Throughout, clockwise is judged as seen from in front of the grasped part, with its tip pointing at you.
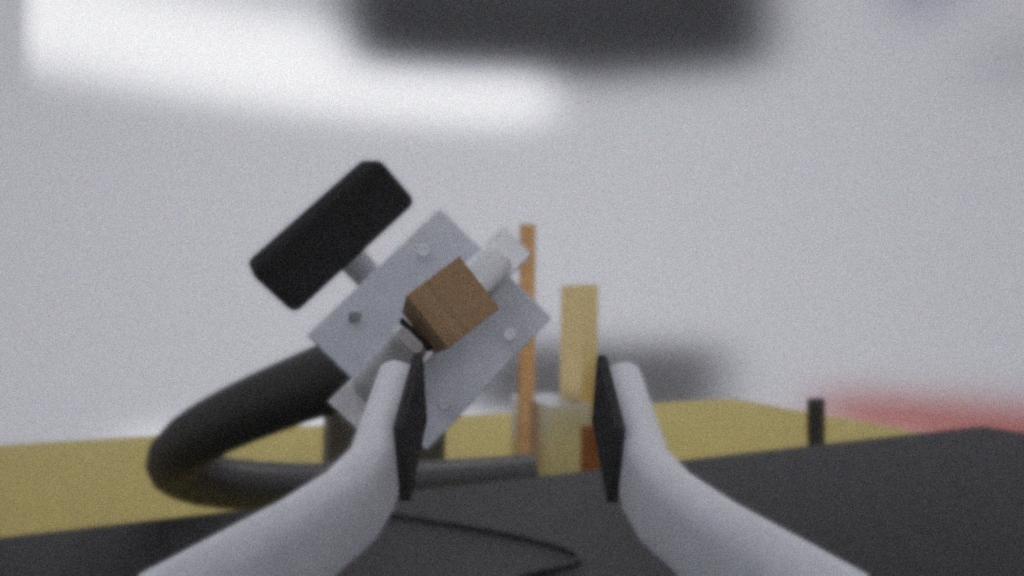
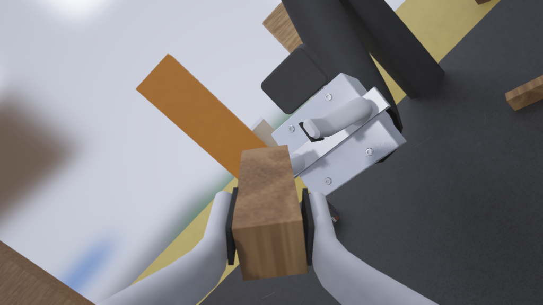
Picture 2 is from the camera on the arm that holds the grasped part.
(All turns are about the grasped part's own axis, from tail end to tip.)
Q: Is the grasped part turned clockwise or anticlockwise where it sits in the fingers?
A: clockwise

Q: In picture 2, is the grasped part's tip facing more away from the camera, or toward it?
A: away
